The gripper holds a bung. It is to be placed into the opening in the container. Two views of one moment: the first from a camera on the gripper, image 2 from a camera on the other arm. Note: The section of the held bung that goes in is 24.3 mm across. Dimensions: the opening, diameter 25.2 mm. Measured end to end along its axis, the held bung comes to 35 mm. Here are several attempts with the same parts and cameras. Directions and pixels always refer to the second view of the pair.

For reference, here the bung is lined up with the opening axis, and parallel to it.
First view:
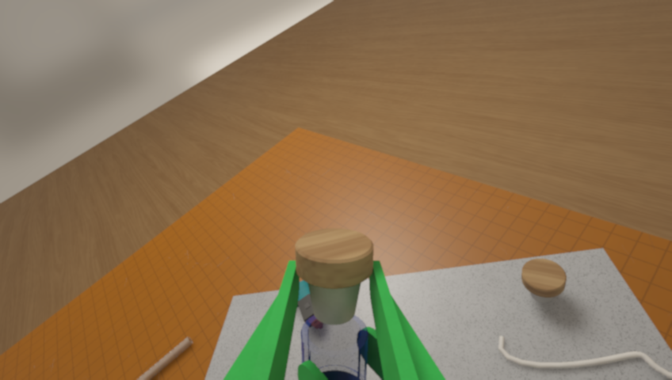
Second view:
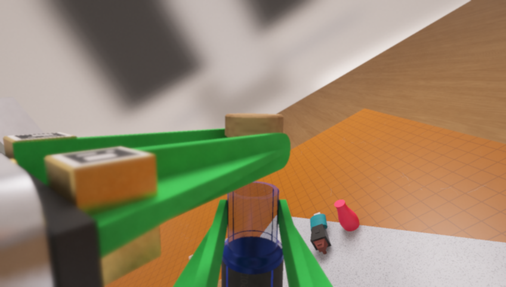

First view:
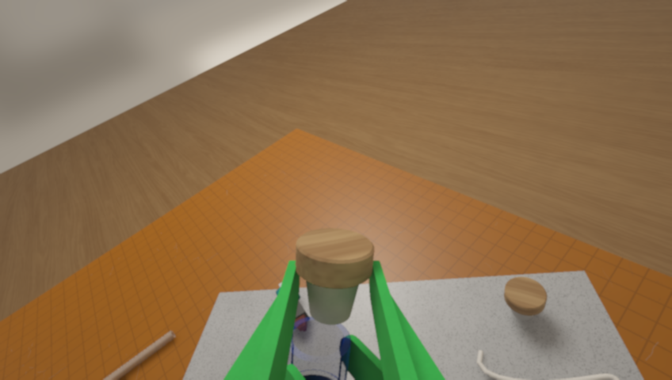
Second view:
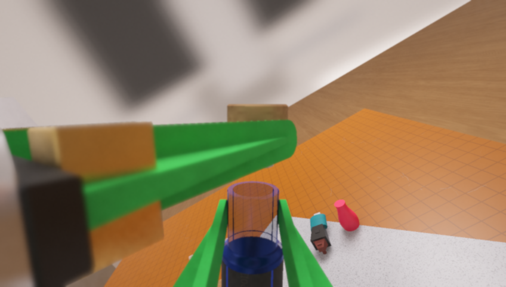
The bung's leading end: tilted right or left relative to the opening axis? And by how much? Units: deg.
0°
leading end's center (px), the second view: (257, 164)
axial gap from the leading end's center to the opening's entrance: 16.7 mm

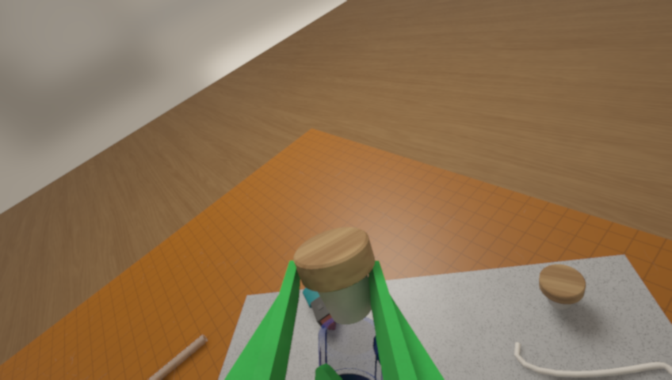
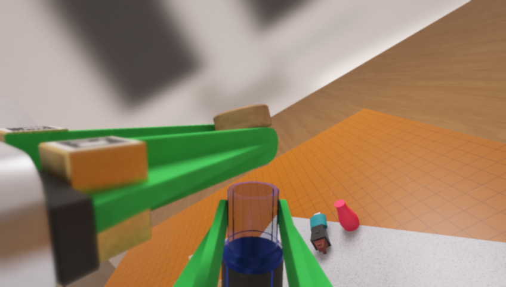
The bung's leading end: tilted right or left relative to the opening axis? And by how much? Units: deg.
right, 14°
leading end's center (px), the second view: (253, 167)
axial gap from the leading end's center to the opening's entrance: 13.6 mm

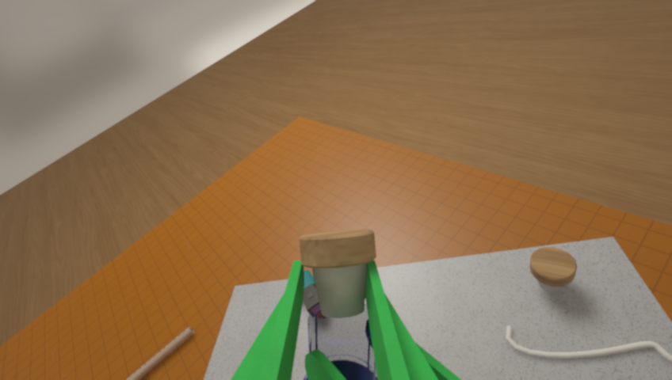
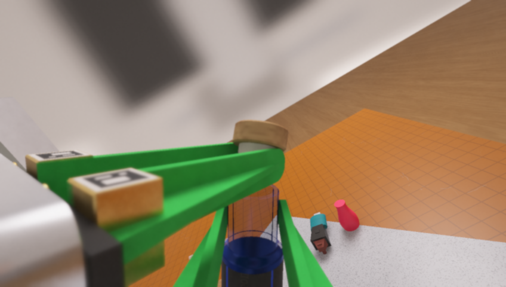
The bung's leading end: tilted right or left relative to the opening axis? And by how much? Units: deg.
left, 8°
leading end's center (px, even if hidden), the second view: (253, 182)
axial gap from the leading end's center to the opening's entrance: 4.3 mm

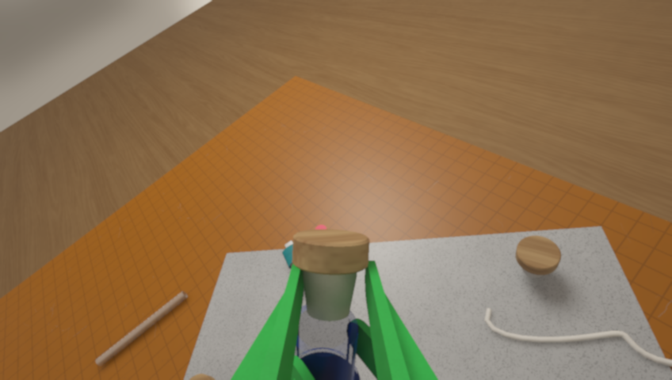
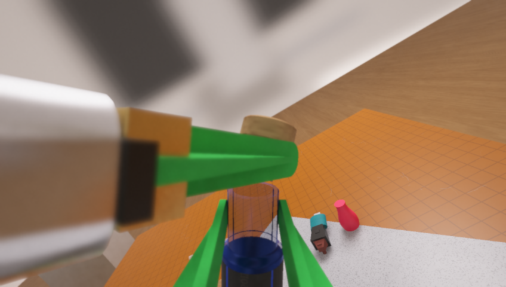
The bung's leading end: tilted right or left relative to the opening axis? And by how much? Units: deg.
left, 13°
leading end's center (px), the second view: (256, 177)
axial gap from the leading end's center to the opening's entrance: 7.1 mm

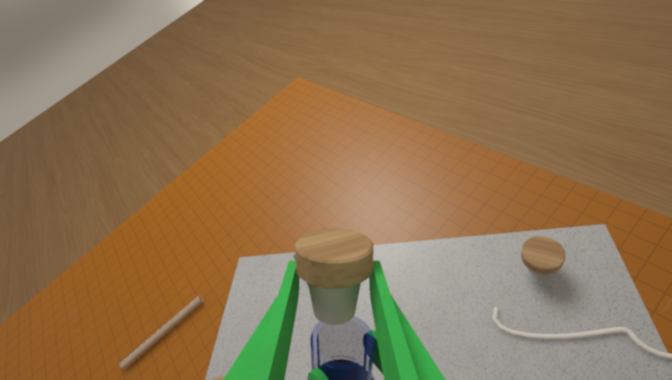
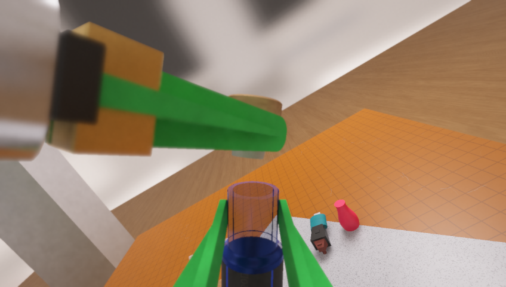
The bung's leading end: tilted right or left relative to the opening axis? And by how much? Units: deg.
left, 6°
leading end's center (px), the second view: (247, 157)
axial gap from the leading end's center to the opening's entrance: 19.7 mm
